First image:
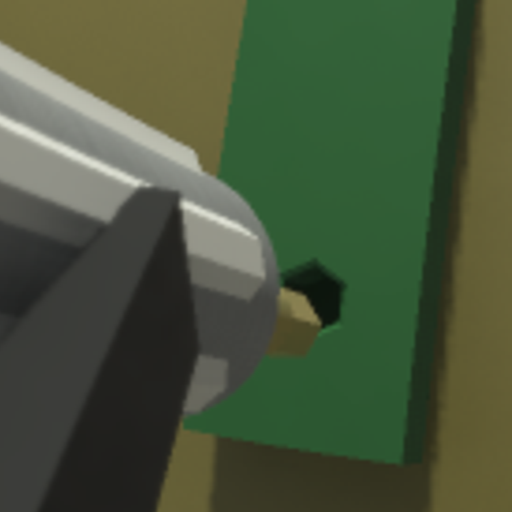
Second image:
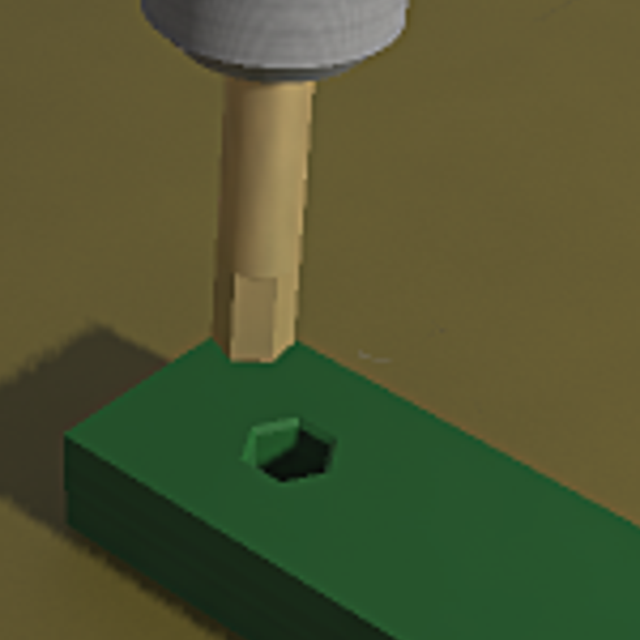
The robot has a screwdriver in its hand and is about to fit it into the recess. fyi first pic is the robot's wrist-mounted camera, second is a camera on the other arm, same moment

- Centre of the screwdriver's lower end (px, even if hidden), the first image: [289, 326]
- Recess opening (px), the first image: [309, 300]
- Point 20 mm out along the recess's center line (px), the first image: [257, 280]
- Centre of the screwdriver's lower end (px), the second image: [252, 344]
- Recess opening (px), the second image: [290, 449]
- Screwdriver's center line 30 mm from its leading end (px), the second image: [270, 61]
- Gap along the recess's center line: 0.0116 m
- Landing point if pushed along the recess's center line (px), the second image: [249, 439]
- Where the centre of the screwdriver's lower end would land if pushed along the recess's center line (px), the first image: [318, 334]

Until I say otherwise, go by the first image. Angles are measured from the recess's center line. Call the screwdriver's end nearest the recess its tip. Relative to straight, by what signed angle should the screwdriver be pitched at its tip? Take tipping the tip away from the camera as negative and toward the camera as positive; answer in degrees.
-2°

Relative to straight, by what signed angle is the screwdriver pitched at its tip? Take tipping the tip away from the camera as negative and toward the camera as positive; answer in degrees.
+2°

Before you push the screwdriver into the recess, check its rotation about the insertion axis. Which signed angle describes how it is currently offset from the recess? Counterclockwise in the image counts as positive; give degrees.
-21°

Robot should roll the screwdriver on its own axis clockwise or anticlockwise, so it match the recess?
anticlockwise

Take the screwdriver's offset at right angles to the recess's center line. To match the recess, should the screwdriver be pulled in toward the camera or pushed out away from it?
Pushed out
